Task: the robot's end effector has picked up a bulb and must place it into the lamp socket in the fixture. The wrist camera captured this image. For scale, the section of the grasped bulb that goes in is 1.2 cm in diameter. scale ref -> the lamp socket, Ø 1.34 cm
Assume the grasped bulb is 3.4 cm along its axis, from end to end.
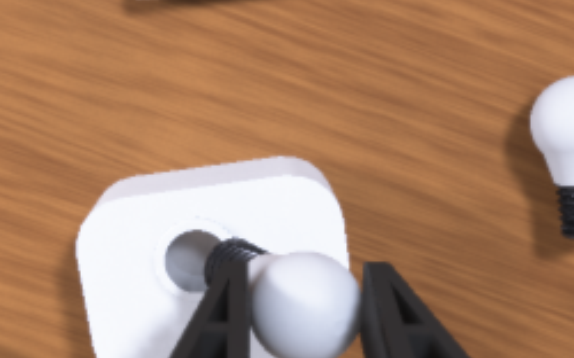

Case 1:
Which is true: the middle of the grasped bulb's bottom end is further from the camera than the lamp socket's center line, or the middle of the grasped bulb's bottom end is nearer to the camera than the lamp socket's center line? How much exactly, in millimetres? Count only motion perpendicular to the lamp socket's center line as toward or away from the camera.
nearer, 3.7 mm
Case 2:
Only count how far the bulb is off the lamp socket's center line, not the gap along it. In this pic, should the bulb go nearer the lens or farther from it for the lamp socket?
Farther
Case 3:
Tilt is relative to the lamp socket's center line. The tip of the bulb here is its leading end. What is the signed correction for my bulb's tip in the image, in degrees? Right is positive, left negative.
32°
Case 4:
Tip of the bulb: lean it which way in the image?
Right
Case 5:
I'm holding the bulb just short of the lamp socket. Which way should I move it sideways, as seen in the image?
Left.
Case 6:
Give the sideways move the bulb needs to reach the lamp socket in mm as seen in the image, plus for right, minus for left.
-6.3 mm
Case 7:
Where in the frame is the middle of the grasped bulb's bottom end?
[229, 267]
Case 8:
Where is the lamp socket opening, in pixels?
[197, 261]
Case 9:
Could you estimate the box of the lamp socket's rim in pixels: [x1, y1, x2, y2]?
[164, 229, 229, 293]
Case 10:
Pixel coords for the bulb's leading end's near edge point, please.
[232, 237]
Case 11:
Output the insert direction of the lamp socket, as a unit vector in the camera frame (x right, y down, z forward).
[0.01, -0.21, 0.98]
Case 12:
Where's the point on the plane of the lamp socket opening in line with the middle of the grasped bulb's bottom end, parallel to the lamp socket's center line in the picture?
[229, 247]
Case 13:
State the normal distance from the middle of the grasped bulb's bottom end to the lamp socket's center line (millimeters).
7.3 mm
